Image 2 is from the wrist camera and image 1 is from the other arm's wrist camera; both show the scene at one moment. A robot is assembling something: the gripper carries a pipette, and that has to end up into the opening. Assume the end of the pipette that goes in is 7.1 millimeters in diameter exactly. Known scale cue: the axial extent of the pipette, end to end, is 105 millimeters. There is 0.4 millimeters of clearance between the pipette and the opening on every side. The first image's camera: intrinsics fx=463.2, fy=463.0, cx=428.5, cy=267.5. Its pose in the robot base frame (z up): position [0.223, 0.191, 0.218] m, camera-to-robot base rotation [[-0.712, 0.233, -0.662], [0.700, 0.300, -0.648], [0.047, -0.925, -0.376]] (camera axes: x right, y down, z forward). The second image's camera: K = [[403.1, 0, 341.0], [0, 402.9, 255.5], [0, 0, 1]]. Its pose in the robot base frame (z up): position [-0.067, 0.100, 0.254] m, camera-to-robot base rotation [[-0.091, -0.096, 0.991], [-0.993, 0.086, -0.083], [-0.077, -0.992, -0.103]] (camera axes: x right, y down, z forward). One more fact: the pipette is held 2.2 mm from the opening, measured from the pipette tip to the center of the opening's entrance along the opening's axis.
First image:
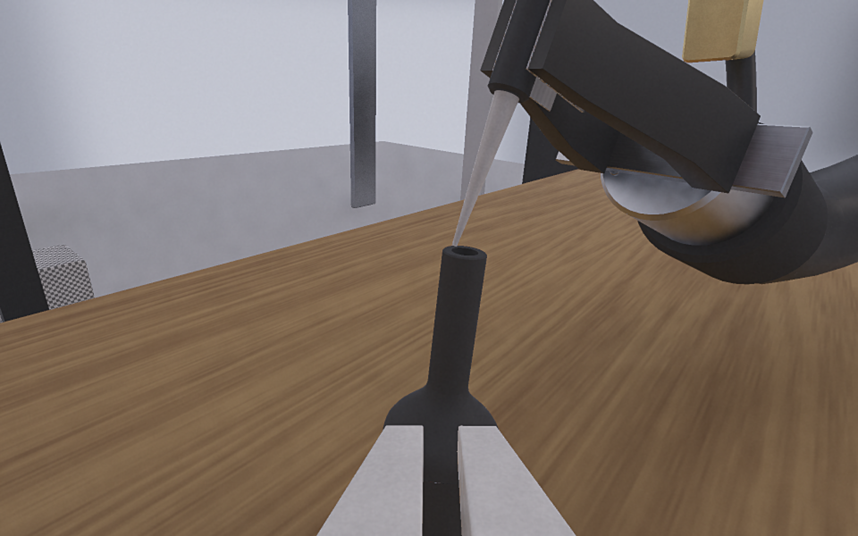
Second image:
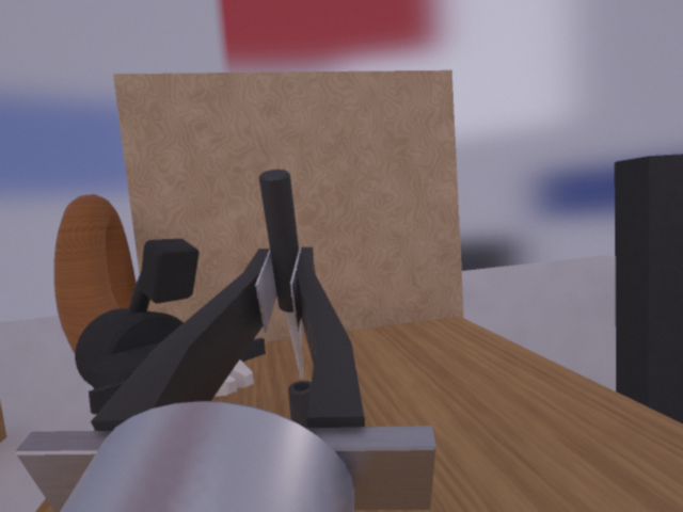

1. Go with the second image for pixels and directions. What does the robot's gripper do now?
Swing the pipette's rear end 2° right and 17° away from the camera, pivoting on its leading end. Move the pipette 1 mm left and 5 mm toward the camera. Then guide it straight in.
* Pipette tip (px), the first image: (454, 245)
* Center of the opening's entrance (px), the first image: (464, 251)
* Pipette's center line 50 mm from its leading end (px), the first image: (514, 74)
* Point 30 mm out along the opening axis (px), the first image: (478, 146)
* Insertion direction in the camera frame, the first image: [-0.10, 0.94, 0.31]
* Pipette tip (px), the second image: (301, 377)
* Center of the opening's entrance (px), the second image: (301, 386)
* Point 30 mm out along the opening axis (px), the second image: (296, 328)
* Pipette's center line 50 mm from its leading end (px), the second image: (290, 294)
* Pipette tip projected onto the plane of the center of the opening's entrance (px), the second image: (302, 382)
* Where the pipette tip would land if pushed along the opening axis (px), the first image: (453, 253)
